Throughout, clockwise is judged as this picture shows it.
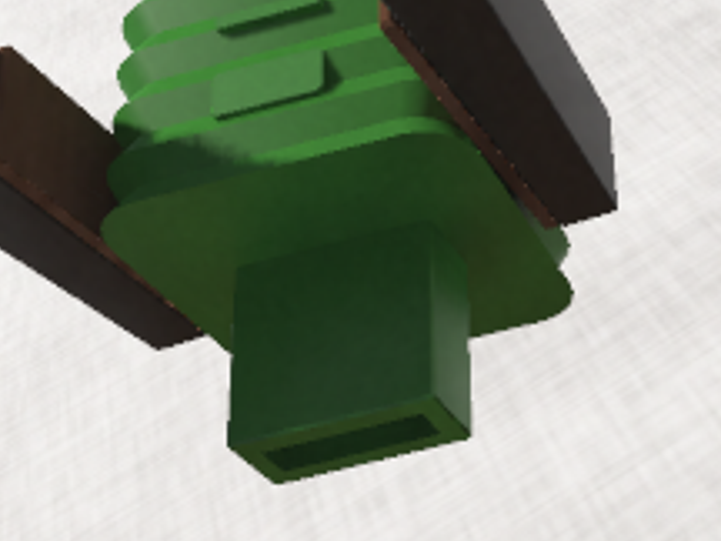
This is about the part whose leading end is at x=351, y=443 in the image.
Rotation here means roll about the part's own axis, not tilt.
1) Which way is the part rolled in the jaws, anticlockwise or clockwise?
clockwise
